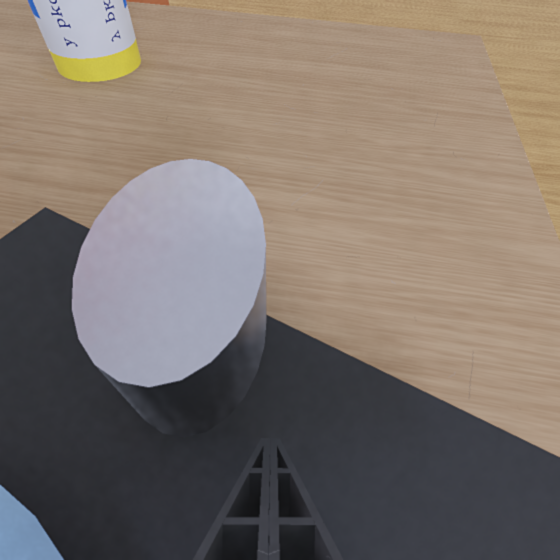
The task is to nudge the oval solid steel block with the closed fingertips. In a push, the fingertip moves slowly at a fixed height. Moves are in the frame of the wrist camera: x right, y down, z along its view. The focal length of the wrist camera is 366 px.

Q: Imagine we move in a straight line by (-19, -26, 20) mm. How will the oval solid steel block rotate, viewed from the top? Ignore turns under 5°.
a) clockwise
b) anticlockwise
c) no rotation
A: c

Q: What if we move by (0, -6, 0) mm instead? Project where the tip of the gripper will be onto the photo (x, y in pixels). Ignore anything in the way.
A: (270, 431)

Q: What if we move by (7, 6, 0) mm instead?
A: (294, 473)
